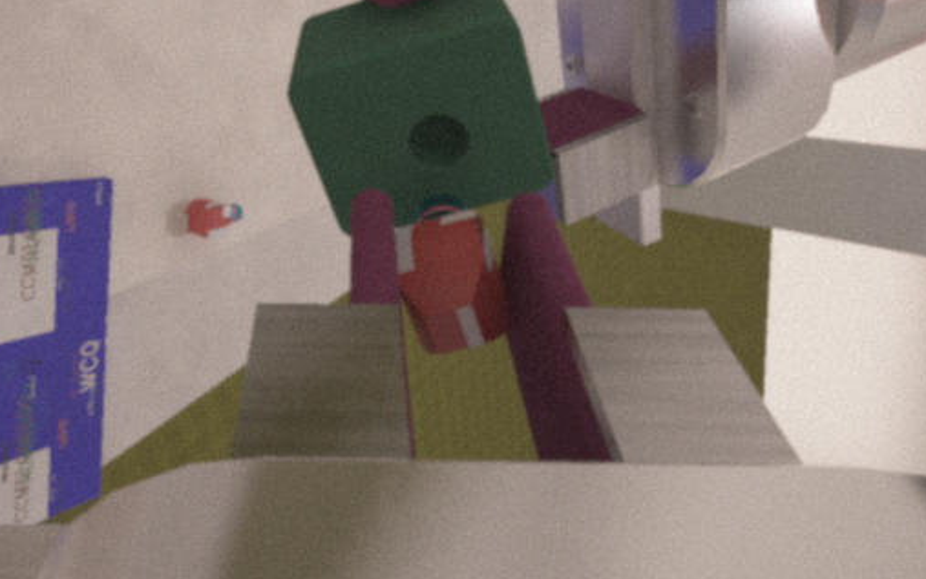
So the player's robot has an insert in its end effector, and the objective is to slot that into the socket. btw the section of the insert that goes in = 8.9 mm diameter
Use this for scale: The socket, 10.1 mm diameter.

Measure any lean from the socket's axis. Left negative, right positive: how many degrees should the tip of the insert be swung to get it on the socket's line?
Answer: -2°

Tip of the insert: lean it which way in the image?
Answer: Left

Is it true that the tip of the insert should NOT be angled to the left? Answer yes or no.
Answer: no

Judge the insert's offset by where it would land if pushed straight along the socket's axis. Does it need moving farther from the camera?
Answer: No.

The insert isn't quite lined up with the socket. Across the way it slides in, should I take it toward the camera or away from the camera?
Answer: toward

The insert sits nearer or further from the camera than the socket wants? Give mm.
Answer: Further, 12.7 mm.
